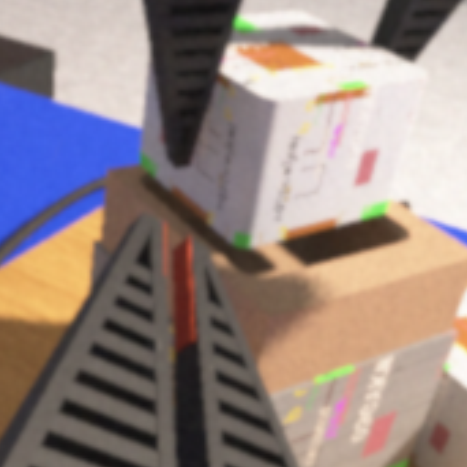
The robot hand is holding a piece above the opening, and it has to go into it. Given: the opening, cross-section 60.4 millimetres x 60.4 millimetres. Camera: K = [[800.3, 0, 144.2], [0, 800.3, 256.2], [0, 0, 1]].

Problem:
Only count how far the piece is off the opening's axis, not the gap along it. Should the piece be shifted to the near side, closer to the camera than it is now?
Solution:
Yes
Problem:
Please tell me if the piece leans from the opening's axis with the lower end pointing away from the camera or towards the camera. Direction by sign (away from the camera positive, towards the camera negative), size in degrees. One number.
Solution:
1
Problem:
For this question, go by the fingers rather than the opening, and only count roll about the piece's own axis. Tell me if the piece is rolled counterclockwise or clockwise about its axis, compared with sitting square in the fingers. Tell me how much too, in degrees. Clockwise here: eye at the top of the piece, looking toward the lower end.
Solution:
0°
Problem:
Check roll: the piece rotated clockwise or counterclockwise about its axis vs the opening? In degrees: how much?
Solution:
0°
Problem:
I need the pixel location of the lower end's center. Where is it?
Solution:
x=259, y=183
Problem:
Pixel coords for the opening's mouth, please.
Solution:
x=271, y=205
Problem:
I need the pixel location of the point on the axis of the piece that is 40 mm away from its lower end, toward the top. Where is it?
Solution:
x=283, y=60
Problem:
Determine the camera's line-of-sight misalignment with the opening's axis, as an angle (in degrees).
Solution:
63°
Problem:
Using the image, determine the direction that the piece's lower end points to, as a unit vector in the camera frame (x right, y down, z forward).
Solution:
[-0.09, 0.83, 0.55]
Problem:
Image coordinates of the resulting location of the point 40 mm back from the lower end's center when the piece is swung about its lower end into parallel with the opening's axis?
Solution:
x=285, y=60
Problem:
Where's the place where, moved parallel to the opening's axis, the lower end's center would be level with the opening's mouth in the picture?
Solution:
x=257, y=195
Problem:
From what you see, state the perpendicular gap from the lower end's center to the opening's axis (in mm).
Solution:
7 mm
